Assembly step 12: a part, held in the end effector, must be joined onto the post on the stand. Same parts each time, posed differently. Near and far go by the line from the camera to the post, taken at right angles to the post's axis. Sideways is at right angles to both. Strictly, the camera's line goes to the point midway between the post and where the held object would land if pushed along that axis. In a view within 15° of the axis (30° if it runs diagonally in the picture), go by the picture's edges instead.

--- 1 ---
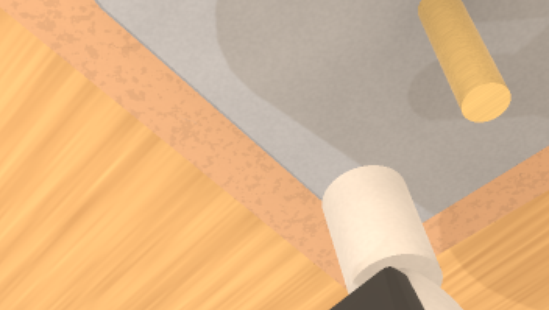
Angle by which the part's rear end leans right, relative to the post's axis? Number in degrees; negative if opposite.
2
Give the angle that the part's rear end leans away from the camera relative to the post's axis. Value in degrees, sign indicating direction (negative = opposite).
2

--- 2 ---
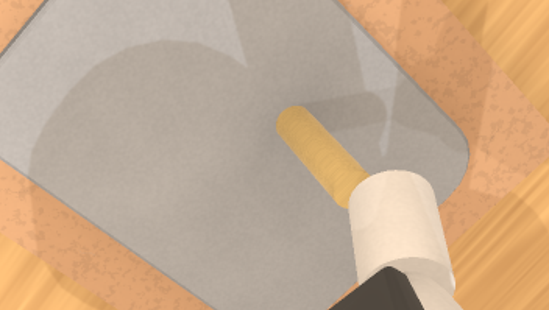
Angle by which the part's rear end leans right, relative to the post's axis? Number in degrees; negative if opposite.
-20

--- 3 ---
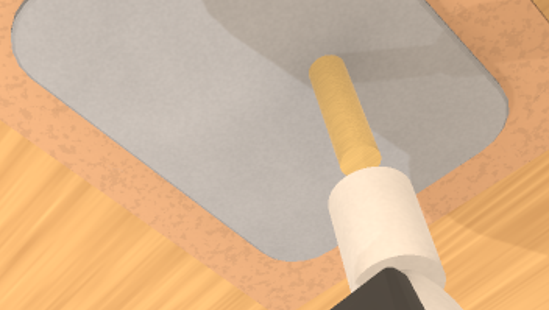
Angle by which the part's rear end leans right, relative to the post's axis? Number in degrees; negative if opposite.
-2
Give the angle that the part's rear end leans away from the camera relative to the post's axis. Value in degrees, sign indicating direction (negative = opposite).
-1

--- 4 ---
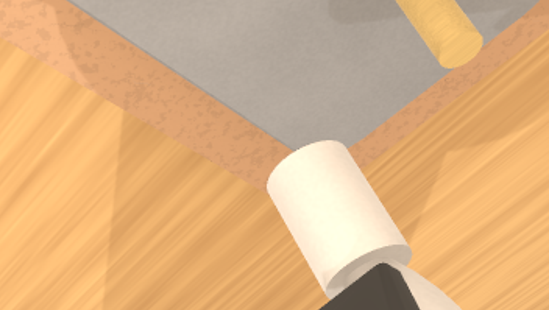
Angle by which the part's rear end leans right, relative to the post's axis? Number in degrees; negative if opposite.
2
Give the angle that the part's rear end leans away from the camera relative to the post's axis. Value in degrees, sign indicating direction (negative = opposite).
6

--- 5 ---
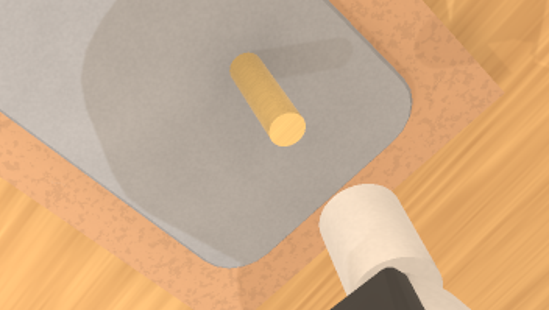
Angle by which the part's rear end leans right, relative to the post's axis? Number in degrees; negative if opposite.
-5

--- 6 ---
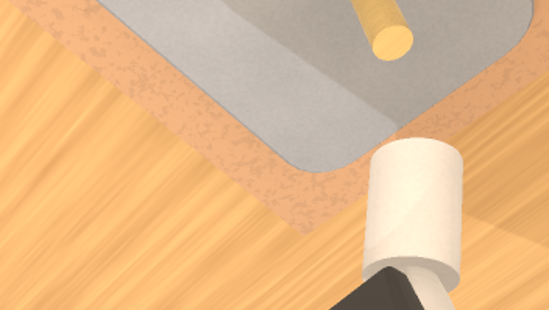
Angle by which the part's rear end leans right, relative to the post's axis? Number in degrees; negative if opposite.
-21
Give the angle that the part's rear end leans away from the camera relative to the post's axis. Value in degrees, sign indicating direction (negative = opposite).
10

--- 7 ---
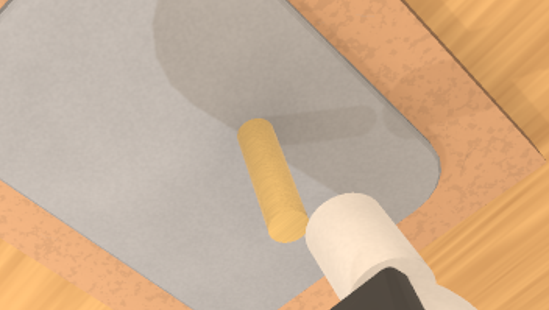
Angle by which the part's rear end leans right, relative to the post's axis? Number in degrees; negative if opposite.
7
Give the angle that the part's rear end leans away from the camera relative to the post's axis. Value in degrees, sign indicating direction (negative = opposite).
-7

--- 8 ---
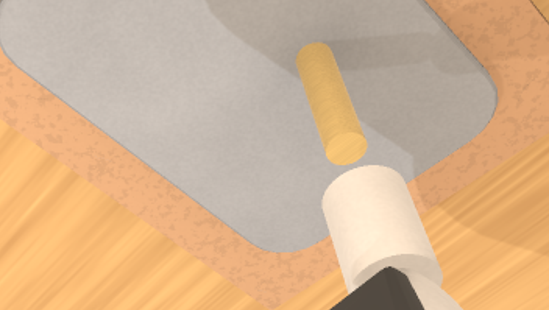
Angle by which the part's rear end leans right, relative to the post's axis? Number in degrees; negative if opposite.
0
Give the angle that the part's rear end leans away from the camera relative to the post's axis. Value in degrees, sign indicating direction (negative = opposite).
0
